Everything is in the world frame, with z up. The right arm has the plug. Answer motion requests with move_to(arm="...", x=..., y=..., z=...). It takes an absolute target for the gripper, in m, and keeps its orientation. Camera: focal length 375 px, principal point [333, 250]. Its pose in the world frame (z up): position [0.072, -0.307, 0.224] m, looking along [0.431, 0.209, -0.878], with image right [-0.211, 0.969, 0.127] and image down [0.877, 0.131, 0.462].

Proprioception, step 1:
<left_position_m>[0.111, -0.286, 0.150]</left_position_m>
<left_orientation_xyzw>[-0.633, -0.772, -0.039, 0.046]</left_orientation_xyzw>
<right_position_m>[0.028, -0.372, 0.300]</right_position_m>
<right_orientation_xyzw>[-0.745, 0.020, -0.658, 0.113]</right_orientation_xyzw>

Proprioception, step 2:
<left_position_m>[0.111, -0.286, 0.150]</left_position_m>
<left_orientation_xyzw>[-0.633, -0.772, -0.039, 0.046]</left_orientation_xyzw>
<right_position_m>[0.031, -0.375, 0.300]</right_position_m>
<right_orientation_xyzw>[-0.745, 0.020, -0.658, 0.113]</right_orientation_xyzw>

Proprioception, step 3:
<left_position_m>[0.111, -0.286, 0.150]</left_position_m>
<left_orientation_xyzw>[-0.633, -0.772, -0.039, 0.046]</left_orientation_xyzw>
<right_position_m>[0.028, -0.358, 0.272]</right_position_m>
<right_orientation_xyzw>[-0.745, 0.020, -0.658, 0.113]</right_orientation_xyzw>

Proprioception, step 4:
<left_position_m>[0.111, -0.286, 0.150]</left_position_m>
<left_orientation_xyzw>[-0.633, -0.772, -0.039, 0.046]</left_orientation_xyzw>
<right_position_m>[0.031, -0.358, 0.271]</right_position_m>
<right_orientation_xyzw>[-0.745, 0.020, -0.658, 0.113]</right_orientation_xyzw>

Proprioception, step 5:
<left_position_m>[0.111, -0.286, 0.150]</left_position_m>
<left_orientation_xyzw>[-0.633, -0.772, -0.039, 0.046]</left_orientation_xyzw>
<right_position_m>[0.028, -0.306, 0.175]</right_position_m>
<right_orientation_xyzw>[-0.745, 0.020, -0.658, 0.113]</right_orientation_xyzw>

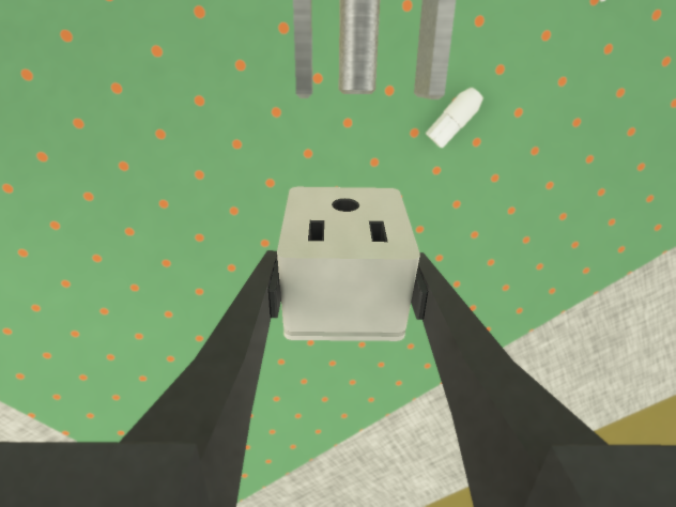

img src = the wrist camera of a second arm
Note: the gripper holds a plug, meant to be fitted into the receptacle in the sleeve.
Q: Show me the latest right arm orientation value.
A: [-0.745, 0.020, -0.658, 0.113]
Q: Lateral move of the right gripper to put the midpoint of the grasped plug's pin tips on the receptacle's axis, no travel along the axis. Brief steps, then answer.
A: Now at [0.028, -0.306, 0.175]
Move by [-0.004, 0.002, -0.024]
x: 0.028 - 0.004 = 0.024
y: -0.306 + 0.002 = -0.304
z: 0.175 - 0.024 = 0.151
So: move_to(arm="right", x=0.024, y=-0.304, z=0.151)
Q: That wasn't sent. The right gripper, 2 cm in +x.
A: move_to(arm="right", x=0.048, y=-0.306, z=0.175)
